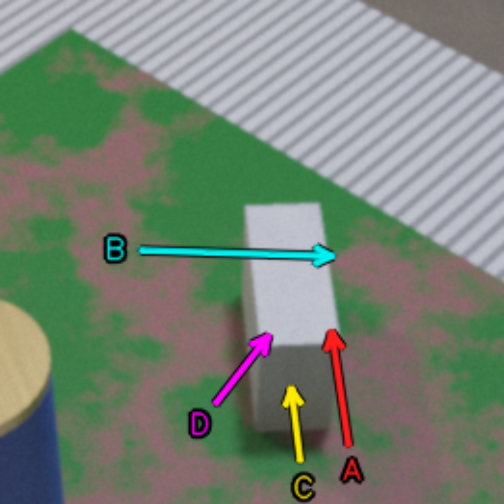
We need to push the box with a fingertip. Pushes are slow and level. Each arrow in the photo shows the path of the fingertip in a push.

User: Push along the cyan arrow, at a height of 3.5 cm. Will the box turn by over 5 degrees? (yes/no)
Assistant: yes
